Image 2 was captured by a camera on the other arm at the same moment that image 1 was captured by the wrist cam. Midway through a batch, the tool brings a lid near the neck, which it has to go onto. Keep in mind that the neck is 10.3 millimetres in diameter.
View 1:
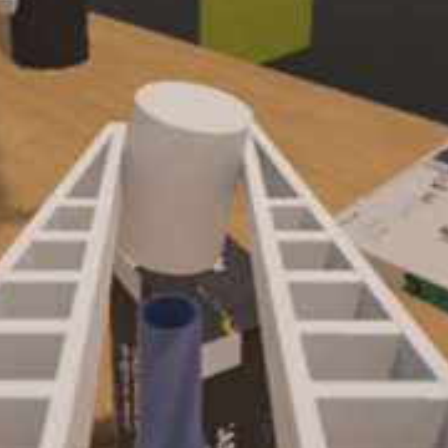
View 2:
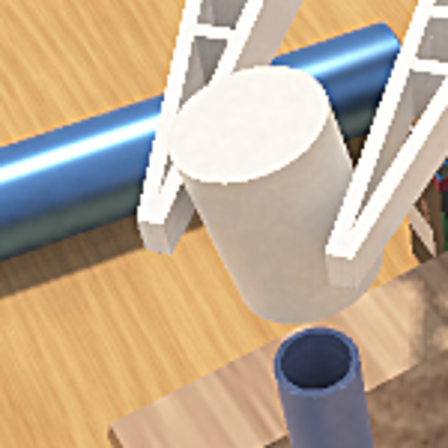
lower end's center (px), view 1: (166, 241)
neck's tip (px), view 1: (169, 312)
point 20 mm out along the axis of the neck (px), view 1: (168, 199)
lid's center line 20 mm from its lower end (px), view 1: (191, 119)
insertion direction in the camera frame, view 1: [0.01, 0.96, 0.29]
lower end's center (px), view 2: (310, 267)
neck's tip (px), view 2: (316, 360)
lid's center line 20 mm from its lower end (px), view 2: (254, 138)
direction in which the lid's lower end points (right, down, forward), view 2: [0.19, 0.63, 0.75]
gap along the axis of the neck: 14 mm
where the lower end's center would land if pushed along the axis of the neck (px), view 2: (324, 343)
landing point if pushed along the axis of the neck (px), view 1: (167, 323)
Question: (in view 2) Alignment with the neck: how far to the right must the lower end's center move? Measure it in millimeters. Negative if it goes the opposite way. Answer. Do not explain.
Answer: -1
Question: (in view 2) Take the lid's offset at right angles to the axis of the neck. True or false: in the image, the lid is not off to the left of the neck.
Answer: True
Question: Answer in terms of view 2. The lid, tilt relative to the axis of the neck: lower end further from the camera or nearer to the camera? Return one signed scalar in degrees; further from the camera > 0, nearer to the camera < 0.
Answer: -5
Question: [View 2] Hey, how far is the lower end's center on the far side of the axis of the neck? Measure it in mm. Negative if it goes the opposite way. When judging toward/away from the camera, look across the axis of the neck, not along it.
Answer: 2
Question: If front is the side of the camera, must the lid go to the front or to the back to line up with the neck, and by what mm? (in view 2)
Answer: To the front, 2 mm.
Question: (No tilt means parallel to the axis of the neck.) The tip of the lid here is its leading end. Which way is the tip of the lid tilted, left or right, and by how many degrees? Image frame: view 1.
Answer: Left, 11 degrees
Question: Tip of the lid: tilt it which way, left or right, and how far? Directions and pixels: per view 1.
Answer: 11° to the right
